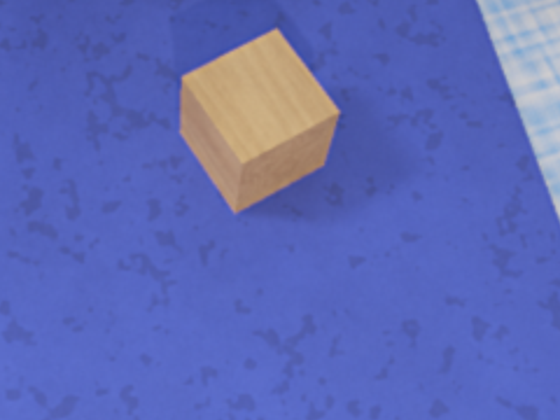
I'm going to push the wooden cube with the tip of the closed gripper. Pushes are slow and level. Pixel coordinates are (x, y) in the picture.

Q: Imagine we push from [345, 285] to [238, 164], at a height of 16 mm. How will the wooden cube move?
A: It slides, and turns clockwise by about 30° (seen from above).
